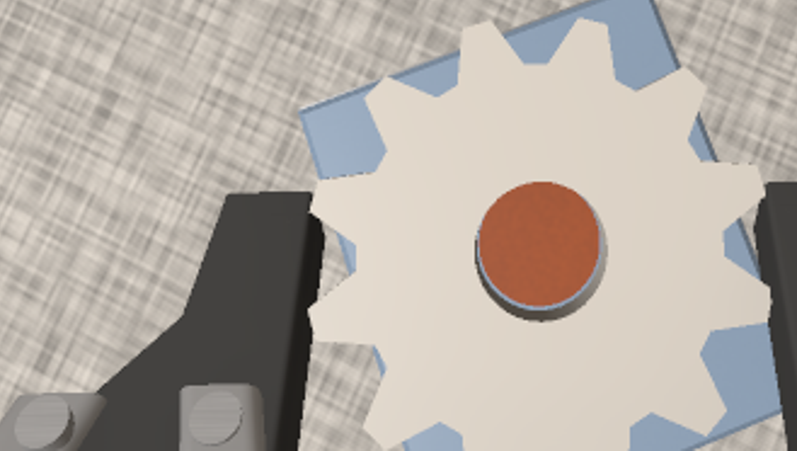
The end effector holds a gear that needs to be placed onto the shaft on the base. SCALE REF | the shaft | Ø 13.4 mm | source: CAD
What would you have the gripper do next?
It's lined up and straight, so guide it straight on.

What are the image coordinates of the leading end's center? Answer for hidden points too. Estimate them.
(539, 243)

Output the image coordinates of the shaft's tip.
(539, 242)

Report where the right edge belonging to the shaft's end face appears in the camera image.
(600, 241)

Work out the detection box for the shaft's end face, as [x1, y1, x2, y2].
[478, 179, 600, 306]

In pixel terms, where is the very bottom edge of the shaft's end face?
(539, 306)

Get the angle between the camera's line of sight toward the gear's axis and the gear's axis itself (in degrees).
5°

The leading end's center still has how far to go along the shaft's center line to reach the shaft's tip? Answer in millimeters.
Hard to tell when looking along the axis: roughly 0 to 6 mm. A side view would help.

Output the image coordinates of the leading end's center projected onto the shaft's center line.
(539, 242)

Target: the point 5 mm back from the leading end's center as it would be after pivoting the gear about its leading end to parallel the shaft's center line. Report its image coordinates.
(539, 247)

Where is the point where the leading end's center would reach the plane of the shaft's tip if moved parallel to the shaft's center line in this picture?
(539, 243)
